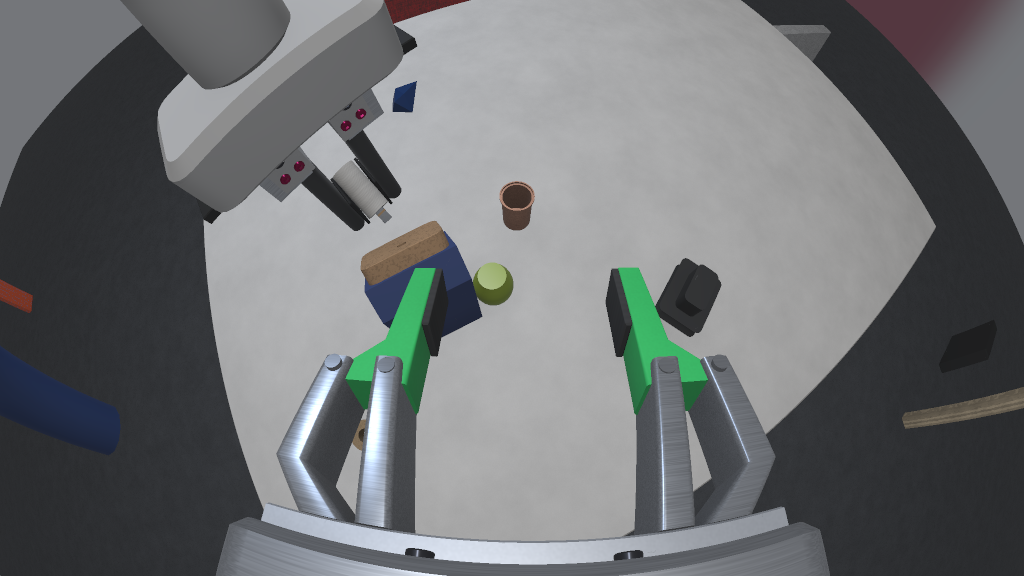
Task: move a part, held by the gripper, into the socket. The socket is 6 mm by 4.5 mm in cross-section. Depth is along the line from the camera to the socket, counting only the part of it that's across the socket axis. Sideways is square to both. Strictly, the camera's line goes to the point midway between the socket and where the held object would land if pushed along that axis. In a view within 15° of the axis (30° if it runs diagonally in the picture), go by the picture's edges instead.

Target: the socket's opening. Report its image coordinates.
(401, 244)

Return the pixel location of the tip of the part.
(388, 220)

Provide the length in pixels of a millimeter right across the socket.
1.6

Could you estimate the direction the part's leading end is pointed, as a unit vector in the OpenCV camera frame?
[0.64, 0.70, 0.31]

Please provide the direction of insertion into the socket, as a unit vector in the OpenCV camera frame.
[0.34, 0.83, 0.44]

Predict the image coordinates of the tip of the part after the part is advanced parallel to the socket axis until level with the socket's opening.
(401, 246)

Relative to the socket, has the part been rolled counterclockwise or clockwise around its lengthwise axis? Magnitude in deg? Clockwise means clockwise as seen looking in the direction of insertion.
Hard to tell from this view: somewhere between 17° clockwise and 32° counterclockwise. I'd look again from closer, or from another side.

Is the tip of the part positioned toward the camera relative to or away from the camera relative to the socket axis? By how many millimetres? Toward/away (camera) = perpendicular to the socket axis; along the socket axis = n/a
Unclear from this view: somewhere between 7 mm toward and 4 mm away. A closer look or another angle would help.

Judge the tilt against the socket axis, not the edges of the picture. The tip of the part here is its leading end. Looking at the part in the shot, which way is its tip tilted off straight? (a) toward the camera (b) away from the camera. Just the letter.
a

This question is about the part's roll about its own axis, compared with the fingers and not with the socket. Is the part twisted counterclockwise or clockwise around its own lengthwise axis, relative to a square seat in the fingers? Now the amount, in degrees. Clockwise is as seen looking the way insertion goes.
Unclear from this view: somewhere between 41° clockwise and 8° counterclockwise. A closer look or another angle would help.

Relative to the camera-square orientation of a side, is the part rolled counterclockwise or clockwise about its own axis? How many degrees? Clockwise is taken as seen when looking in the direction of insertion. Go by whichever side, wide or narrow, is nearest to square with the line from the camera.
Unclear from this view: probably between 23° clockwise and 26° counterclockwise. I'd look again from closer, or from another side.

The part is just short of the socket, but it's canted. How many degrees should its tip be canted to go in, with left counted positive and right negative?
+17°

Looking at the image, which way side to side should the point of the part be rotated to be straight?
Left
